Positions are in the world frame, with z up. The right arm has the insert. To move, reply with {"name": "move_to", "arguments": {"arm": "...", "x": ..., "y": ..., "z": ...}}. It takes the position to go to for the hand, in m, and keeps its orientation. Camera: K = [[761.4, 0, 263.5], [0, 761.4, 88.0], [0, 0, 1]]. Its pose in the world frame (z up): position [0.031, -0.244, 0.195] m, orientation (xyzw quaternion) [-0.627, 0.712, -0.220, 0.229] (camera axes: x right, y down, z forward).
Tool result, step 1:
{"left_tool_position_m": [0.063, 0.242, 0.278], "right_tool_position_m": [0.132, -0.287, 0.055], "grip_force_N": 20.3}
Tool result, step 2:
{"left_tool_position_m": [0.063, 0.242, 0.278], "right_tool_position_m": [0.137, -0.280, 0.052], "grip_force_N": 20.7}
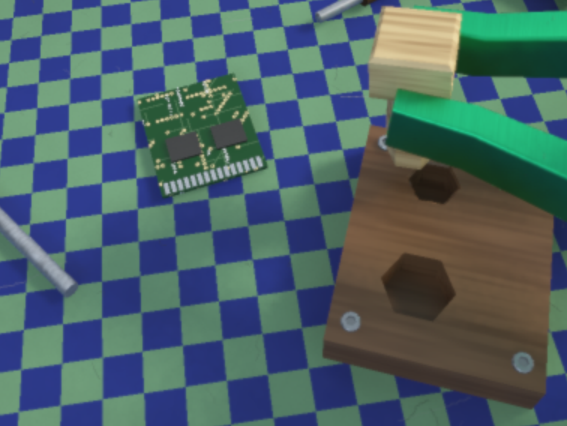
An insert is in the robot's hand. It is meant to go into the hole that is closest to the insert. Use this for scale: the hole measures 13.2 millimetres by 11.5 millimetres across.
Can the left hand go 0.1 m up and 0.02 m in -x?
{"name": "move_to", "arguments": {"arm": "left", "x": 0.043, "y": 0.242, "z": 0.378}}
